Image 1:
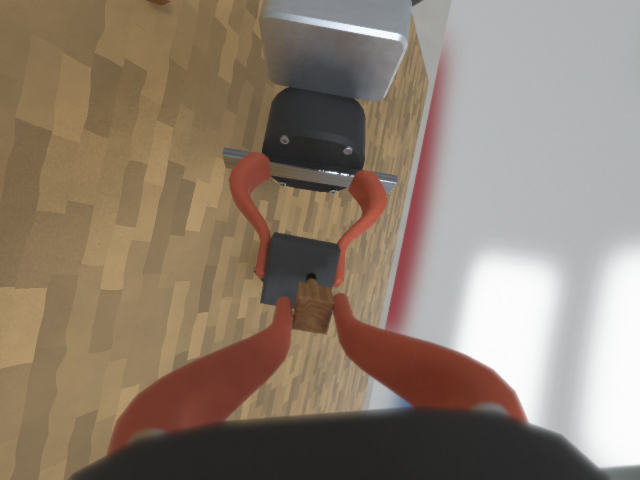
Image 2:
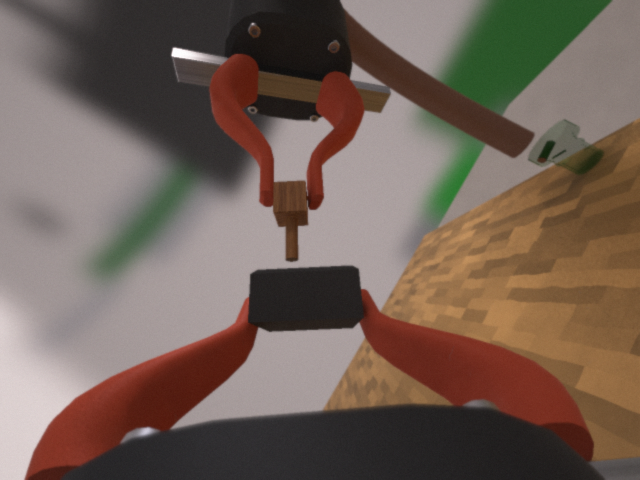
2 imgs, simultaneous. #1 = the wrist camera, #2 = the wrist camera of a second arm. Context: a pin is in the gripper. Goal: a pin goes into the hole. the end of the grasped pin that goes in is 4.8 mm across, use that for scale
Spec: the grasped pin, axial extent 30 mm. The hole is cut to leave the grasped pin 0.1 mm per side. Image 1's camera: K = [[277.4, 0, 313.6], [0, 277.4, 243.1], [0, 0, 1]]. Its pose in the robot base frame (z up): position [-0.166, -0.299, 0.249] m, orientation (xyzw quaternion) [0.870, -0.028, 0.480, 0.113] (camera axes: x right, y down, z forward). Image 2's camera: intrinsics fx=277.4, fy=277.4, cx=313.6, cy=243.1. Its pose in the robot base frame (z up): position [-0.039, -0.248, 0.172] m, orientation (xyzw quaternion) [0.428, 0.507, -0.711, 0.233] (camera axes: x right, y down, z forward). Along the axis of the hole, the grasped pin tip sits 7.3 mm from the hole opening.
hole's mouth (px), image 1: (311, 278)
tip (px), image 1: (311, 283)
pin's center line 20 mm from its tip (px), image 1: (312, 303)
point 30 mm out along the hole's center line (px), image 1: (312, 306)
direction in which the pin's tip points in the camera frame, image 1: [-0.03, -0.23, 0.97]
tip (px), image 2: (291, 259)
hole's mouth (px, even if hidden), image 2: (292, 279)
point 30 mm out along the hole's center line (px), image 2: (291, 205)
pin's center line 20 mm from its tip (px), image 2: (291, 211)
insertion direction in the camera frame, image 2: [0.04, 0.93, -0.38]
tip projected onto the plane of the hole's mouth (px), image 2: (292, 279)
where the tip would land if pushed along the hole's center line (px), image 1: (311, 278)
